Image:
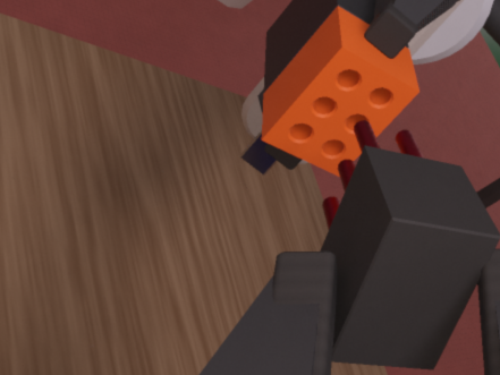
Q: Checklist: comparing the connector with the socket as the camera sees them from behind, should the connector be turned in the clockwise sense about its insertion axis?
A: Yes
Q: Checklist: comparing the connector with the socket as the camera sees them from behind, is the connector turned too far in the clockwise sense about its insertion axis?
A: No
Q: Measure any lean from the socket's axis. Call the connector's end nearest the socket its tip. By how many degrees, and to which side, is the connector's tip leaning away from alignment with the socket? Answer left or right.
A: 7 degrees, left
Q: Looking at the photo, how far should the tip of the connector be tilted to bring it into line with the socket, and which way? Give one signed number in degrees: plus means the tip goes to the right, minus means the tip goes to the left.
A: 7°
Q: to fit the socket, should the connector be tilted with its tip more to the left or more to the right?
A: right
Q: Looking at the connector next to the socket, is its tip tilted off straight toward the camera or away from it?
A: Its tip is tilted off away from the camera.
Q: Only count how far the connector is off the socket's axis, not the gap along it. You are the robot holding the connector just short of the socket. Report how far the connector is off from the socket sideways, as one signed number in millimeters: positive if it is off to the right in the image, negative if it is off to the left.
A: +3.9 mm
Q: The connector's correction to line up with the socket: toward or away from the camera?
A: Away
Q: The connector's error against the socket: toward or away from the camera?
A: Toward
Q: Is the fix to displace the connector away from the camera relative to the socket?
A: Yes
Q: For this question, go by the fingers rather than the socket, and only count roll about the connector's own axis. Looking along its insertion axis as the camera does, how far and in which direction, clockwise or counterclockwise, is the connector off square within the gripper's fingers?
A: It's 23° clockwise off square in the fingers.
